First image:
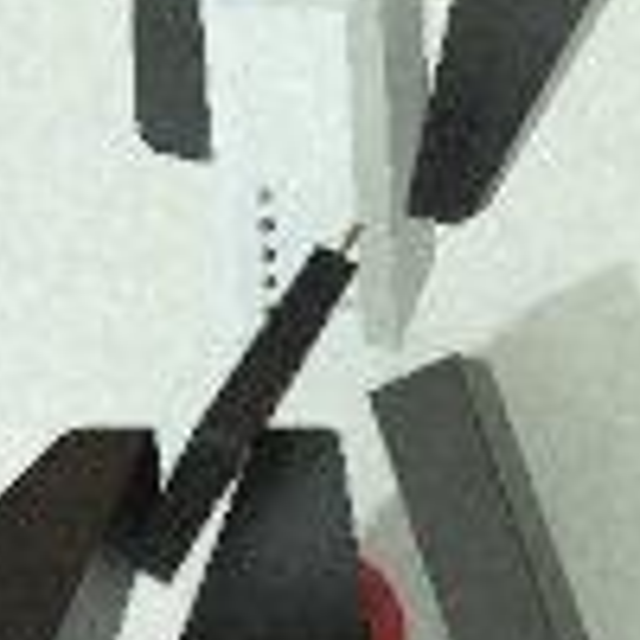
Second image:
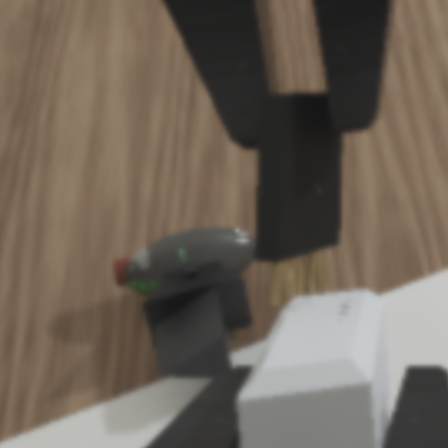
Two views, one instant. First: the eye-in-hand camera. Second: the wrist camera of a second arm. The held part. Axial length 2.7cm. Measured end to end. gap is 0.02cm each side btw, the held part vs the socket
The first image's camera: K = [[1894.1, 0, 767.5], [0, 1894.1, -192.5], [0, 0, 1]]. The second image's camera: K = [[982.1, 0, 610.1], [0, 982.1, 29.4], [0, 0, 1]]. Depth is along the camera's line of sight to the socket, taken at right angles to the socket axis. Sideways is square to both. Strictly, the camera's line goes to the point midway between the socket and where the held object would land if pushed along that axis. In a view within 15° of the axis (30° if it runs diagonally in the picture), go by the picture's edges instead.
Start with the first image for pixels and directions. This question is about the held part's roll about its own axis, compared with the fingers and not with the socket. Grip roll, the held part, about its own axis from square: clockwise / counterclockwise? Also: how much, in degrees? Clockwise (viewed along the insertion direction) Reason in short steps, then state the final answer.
Across its tip, its midline runs from (325, 270) to (336, 276)
Square in the fingers, that would run from (324, 273) to (337, 274)
So it's rolled about 28° clockwise
Final answer: 28° clockwise
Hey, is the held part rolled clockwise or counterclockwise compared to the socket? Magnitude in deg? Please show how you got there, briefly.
Across its tip, its midline runs from (325, 270) to (336, 276)
Matched to the socket, that would run from (324, 273) to (337, 274)
So it's rolled about 28° clockwise
Final answer: 28° clockwise
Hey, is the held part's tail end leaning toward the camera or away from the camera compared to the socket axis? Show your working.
If it were straight, the held part would be seen about 35° from end-on
It's seen about 40° from end-on
Its tail end leans 40 - 35 = 5° away from the camera, so its tip points toward the camera
Final answer: Away
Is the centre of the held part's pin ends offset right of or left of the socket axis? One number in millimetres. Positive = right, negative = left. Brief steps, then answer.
Tip at (330, 273), socket at (268, 254)
Gap along the axis ≈ 2.1 mm
Pushed straight in, it lands at (338, 259)
Its miss has a component of 63.9 px right
Scale that way ≈ 12.77 px/mm
Offset = 63.9 / 12.77 = 5.0 mm
Final answer: 5.0
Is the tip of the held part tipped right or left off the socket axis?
Right
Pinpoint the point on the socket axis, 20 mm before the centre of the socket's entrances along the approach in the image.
(179, 407)
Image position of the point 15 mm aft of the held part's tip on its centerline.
(253, 395)
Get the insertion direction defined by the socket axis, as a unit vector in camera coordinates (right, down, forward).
[0.06, -0.30, 0.95]
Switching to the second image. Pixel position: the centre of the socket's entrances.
(343, 307)
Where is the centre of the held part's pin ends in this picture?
(298, 296)
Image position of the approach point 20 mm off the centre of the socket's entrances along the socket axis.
(331, 156)
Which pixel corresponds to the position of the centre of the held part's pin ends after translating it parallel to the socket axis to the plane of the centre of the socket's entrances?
(299, 312)
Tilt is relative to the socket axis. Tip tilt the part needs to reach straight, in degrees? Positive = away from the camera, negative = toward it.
+2°
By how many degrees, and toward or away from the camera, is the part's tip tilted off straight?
2 degrees, toward the camera.
